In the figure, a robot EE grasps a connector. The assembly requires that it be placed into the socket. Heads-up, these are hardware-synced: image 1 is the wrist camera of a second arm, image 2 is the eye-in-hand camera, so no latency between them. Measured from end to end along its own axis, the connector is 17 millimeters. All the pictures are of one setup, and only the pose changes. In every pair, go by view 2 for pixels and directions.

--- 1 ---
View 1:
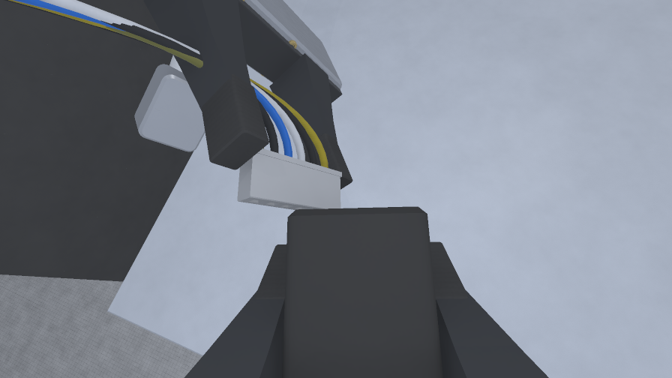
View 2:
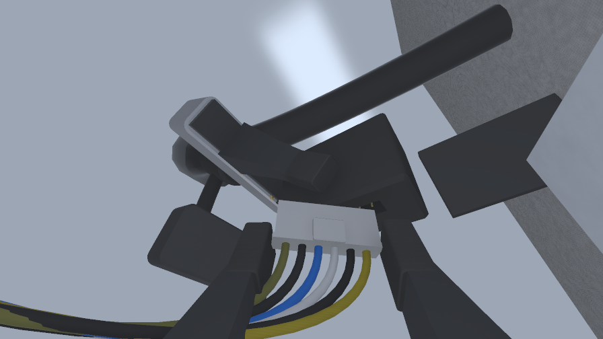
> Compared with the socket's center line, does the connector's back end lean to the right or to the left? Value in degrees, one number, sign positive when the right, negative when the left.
0
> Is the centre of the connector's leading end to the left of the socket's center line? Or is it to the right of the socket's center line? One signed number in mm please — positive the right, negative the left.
-7.5
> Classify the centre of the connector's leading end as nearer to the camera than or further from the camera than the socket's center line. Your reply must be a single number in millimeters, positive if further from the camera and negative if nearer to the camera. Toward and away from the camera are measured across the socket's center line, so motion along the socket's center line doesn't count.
-16.5
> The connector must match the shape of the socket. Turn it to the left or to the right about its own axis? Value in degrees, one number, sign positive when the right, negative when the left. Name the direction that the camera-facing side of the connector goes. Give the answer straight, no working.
-42
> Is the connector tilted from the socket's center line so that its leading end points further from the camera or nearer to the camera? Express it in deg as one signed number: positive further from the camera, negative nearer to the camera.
0
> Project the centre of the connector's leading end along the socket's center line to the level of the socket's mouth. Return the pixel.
(324,198)

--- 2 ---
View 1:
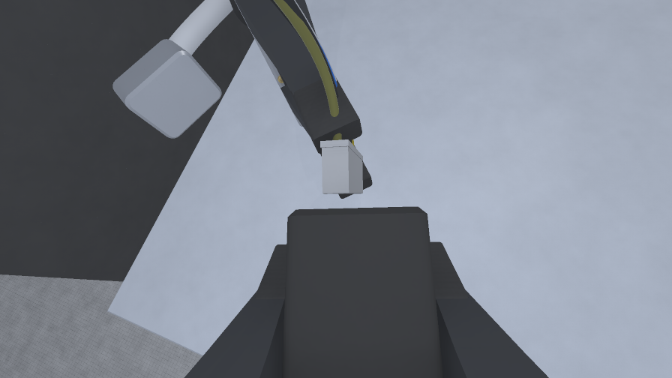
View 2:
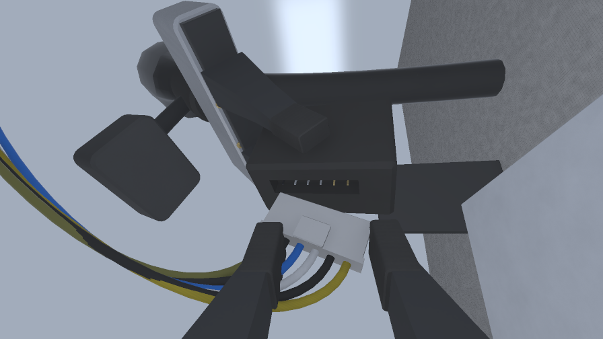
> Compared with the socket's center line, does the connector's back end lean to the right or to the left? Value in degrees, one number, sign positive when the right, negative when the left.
-13
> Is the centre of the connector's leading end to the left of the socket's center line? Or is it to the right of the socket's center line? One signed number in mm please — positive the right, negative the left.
6.3
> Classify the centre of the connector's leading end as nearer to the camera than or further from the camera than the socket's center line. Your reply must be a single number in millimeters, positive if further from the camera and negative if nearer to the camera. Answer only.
-1.2
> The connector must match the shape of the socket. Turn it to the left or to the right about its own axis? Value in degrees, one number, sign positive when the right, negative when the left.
-8
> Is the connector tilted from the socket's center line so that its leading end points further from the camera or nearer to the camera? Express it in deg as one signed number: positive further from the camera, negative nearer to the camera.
-4
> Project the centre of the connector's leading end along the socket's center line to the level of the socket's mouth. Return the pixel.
(327,187)
